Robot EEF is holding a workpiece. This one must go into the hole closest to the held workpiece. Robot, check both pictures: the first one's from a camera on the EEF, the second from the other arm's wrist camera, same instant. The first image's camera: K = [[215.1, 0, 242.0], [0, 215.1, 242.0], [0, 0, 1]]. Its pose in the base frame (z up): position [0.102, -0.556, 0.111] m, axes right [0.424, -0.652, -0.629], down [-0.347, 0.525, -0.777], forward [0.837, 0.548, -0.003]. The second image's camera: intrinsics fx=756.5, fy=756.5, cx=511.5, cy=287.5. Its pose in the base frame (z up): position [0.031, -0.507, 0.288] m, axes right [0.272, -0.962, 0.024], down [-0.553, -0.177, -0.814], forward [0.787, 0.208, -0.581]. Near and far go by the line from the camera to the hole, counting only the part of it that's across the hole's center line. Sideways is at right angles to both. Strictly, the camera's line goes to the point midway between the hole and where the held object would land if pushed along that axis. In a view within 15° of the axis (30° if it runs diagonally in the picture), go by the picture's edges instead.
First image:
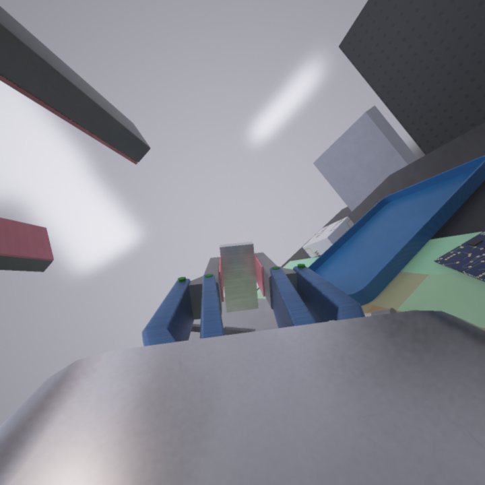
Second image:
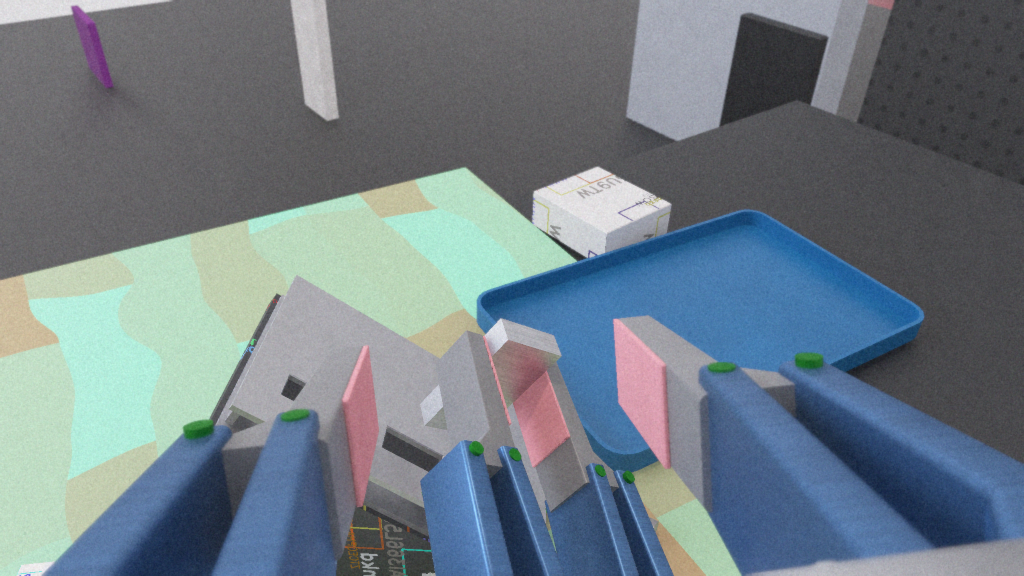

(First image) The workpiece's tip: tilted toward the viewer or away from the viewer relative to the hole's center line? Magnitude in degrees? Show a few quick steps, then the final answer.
If it were straight, the workpiece would be seen about 61° from end-on
It's seen about 63° from end-on
Its rear end leans 63 - 61 = 2° away from the viewer, so its tip points toward the viewer
=> 2 degrees toward
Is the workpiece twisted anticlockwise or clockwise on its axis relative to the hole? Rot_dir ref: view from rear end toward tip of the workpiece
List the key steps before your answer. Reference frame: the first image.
Across its tip, its midline runs from (226,309) to (257,305)
Matched to the hole, that would run from (227,306) to (257,308)
So it's rolled about 21° anticlockwise
=> anticlockwise
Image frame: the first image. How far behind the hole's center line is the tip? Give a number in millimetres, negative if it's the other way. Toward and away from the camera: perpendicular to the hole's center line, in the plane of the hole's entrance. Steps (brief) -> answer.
The first image: tip at (242,307), hole at (238,331)
The second image: tip at (449,420), hole at (413,451)
Let g be the gap along the axis, d the offset away from the first image's camera, and s the offset to the right in the first image
s ≈ 5.3 mm
In the first image it looks 18.0 mm out along the axis: 0.83 g + 0.56 d - 0.01 s = 18.0
In the second image it looks 1.1 mm across the axis (down is positive): -0.7 d + 0.71 s = 1.1
Solving: g = 19.2 mm, d = 3.8 mm
=> 3.8
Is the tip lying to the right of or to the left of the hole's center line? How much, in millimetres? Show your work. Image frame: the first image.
Tip at (242,307), hole at (238,331)
Gap along the axis ≈ 19.3 mm
Pushed straight in, it lands at (244,328)
Its miss has a component of 6.3 px to the right
Scale that way ≈ 1.19 px/mm
Offset = 6.3 / 1.19 = 5.3 mm
=> 5.3 mm right
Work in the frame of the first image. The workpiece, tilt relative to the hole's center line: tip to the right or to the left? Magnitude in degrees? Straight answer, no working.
0 degrees
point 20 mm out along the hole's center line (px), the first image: (235,309)
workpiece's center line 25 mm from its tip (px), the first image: (239,279)
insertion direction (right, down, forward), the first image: [0.09, 0.98, 0.20]
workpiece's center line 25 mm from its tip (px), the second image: (485,383)
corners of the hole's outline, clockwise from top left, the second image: (387,426), (442,456), (439,476), (382,447)
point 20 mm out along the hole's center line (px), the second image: (441,424)
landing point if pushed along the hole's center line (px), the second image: (423,446)
